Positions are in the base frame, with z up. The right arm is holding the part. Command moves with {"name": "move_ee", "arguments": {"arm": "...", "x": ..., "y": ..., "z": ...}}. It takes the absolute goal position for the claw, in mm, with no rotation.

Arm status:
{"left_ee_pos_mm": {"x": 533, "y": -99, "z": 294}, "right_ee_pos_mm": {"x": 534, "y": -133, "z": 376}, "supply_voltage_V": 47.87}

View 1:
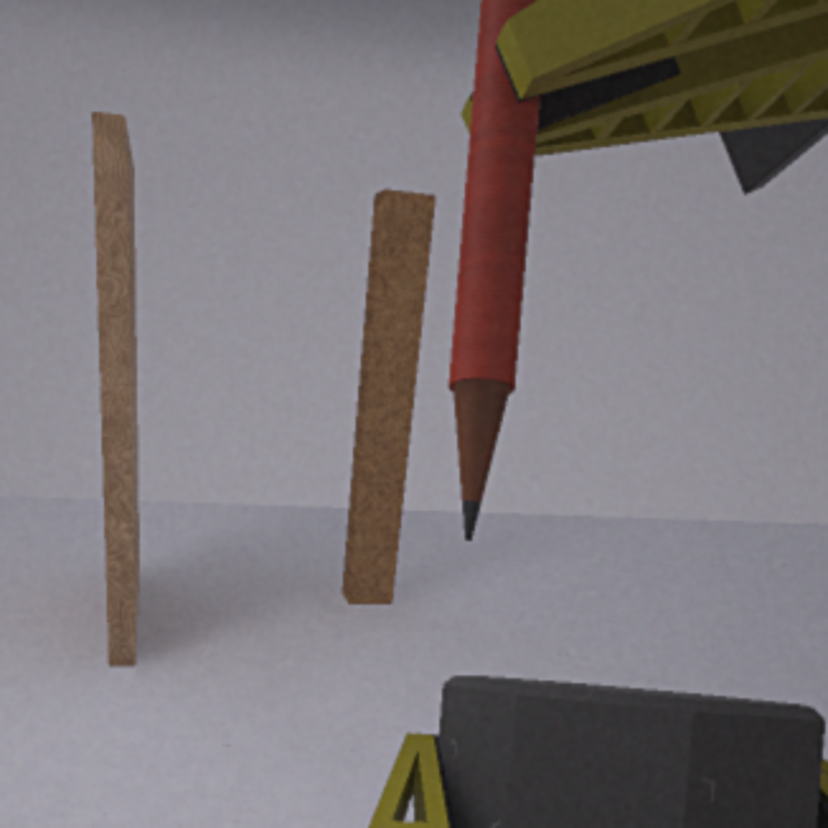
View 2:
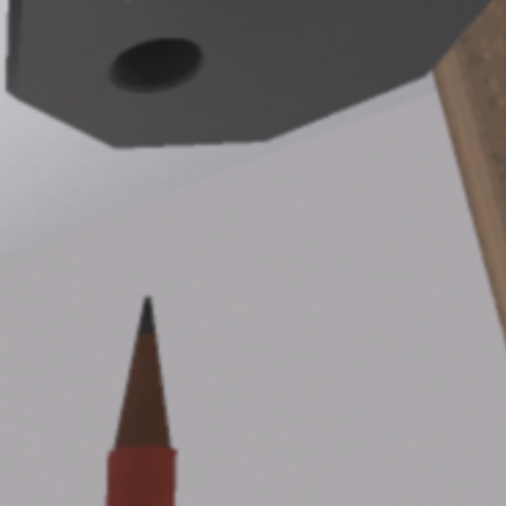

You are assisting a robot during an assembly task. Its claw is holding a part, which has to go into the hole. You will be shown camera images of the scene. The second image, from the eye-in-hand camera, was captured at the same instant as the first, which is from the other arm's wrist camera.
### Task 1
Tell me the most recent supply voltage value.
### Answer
47.87 V
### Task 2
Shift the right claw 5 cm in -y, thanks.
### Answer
{"name": "move_ee", "arguments": {"arm": "right", "x": 534, "y": -183, "z": 376}}
